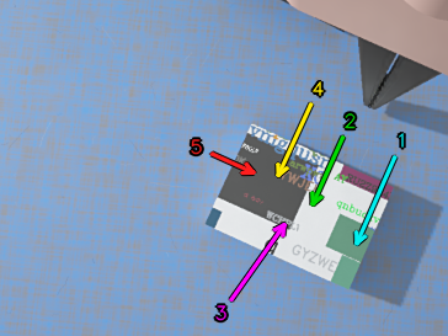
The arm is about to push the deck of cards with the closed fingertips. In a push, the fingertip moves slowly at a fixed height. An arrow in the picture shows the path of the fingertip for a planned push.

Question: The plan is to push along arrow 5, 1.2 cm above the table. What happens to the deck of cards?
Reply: It slides along with almost no turn.
